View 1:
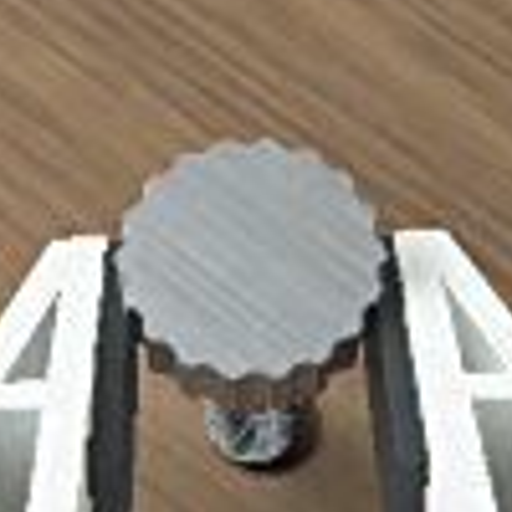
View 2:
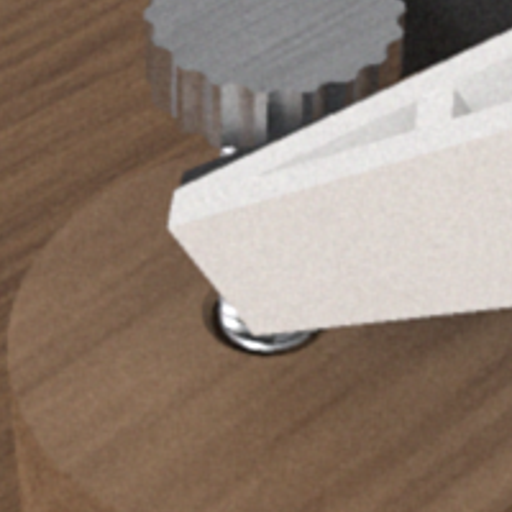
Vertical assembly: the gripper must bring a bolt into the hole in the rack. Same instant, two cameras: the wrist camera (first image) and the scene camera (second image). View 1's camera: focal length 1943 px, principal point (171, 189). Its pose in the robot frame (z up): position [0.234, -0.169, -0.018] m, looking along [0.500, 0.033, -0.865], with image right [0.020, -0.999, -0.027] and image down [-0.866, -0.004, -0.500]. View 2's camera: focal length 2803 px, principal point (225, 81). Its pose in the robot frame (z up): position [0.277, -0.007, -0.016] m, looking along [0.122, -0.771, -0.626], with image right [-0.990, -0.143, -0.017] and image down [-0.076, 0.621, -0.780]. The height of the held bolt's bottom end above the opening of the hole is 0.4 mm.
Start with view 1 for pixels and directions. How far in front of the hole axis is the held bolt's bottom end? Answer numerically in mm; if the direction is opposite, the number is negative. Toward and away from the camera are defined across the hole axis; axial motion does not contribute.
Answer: 0.2
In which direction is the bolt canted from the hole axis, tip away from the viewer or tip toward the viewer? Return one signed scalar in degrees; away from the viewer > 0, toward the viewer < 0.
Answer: 2
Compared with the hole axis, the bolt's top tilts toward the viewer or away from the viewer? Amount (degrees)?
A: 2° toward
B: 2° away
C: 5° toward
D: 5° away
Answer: A
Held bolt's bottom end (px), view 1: (251, 420)
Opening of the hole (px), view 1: (268, 420)
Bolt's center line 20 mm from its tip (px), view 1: (250, 322)
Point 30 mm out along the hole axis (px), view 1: (275, 255)
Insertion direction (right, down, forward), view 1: [0.03, 0.50, 0.87]
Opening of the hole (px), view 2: (267, 310)
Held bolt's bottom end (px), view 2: (267, 319)
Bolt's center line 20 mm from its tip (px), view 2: (272, 130)
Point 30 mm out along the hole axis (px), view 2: (264, 16)
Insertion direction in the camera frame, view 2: [0.02, 0.78, 0.63]
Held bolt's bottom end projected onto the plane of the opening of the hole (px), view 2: (267, 323)
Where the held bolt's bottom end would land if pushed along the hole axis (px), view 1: (251, 422)
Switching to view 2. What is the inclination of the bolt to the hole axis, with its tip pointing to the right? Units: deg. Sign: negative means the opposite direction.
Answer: -1
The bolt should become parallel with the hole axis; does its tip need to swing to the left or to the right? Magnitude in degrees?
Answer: 1° right
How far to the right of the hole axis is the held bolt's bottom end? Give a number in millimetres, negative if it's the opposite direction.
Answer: 0.0
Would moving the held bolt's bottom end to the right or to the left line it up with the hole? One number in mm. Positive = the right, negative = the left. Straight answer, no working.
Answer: 0.0
